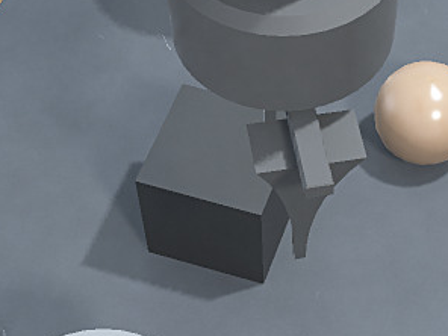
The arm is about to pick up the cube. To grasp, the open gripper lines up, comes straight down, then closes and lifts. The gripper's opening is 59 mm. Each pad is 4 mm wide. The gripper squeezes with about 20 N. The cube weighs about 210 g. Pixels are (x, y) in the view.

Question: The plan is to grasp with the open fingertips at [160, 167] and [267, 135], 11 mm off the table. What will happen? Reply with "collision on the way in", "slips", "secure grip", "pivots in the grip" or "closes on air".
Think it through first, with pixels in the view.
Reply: Way in: clear.
The fingers overlap it by 50 mm from their tips.
They meet a corner or a slope.
That's too steep for friction to hold.
Answer: slips
